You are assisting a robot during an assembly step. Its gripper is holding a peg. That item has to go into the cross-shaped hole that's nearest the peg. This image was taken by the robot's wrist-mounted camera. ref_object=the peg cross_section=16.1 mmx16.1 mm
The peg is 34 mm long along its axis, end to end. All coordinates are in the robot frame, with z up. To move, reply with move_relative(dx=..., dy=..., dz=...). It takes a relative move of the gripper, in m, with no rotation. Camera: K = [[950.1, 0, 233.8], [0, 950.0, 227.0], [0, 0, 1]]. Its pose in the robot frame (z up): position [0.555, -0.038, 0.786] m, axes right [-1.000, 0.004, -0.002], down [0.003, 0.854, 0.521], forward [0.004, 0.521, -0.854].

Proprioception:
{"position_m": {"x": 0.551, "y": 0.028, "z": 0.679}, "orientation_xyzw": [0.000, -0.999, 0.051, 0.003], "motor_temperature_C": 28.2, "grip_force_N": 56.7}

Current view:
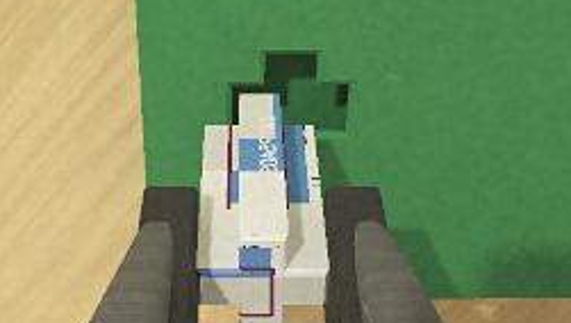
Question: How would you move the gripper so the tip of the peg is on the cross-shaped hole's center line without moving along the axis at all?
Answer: move_relative(dx=-0.005, dy=-0.001, dz=0.000)
